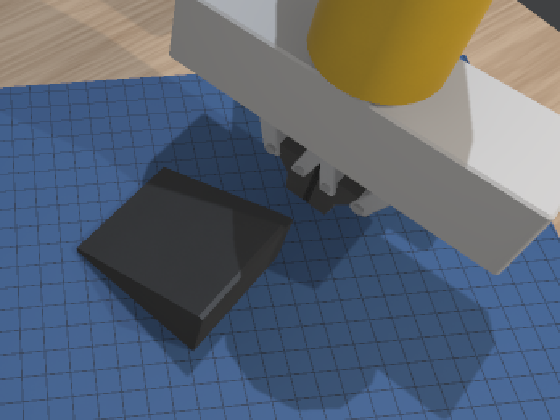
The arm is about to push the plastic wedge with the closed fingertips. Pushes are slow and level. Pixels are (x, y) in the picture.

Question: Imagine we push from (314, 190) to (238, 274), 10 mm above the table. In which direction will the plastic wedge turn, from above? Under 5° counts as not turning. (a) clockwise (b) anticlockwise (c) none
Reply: a
